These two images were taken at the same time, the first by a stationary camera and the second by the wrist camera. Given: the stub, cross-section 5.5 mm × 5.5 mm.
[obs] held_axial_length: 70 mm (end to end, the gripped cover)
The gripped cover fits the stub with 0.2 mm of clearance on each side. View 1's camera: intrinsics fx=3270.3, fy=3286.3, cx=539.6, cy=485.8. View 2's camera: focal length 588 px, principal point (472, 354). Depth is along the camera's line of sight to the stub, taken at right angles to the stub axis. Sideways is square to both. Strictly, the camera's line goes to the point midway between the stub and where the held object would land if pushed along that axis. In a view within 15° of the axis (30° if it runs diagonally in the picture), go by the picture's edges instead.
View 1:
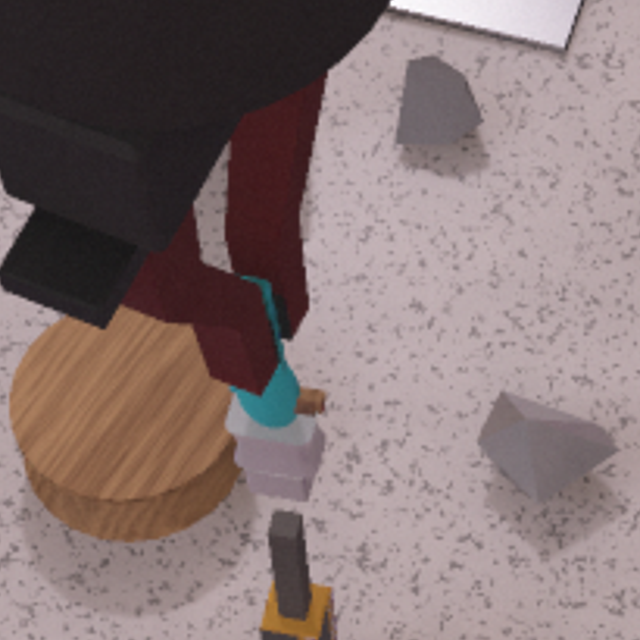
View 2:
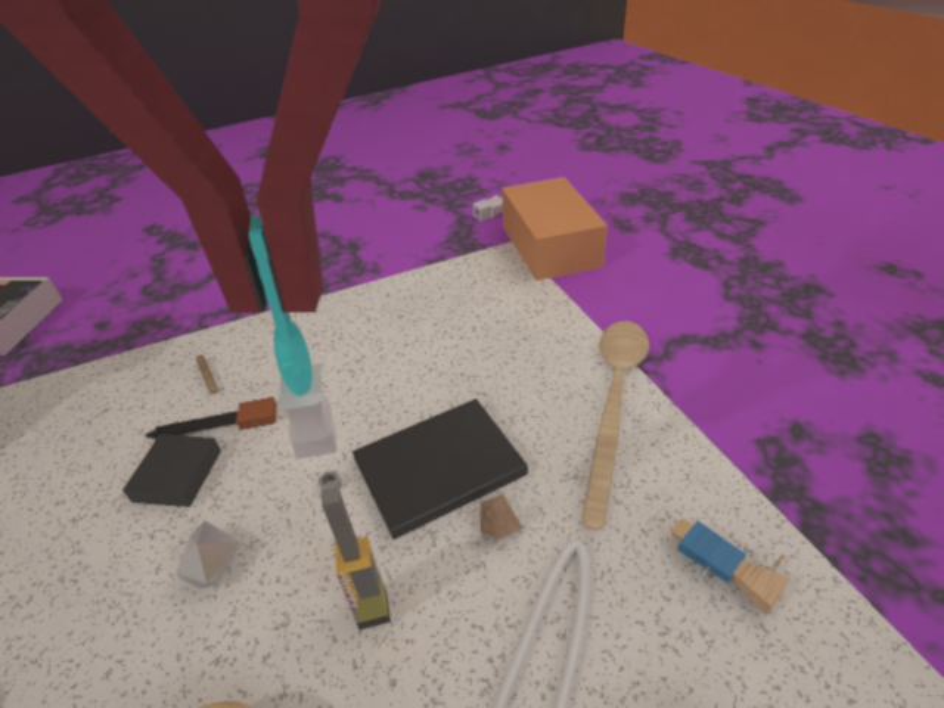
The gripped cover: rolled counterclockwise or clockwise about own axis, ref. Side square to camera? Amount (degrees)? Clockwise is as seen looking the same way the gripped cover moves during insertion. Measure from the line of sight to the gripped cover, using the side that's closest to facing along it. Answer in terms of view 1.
25° clockwise

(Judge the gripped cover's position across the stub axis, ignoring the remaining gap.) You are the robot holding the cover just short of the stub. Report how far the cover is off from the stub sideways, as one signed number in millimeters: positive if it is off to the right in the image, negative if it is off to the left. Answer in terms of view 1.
+1.4 mm

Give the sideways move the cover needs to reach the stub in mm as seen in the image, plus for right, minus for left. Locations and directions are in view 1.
-1.4 mm

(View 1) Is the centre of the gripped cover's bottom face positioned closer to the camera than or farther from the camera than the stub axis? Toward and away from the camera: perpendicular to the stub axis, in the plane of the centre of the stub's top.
closer

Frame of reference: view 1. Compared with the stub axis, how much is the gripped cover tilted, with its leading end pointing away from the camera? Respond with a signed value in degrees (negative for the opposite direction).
3

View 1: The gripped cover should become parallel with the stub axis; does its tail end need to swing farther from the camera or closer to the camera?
farther

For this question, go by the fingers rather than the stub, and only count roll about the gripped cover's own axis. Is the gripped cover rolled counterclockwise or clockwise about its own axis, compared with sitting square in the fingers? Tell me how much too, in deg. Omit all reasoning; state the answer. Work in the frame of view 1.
12° counterclockwise
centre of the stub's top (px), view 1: (284, 523)
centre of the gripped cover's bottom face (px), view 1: (285, 471)
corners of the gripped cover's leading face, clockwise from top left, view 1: (263, 438), (322, 449), (308, 503), (248, 492)
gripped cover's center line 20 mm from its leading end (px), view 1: (274, 421)
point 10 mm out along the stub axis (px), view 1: (281, 498)
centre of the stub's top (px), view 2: (330, 495)
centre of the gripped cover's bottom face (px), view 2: (316, 441)
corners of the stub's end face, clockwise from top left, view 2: (320, 490), (338, 486), (339, 501), (321, 505)
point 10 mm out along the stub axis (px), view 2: (322, 476)
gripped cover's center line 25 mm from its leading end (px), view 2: (299, 379)
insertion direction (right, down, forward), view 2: [0.06, 0.75, 0.66]
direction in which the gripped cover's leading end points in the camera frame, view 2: [0.00, 0.74, 0.67]
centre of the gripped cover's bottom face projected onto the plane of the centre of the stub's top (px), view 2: (333, 489)
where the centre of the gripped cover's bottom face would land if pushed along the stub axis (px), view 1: (293, 531)

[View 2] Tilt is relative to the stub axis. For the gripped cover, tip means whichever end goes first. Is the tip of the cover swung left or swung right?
It's swung left.
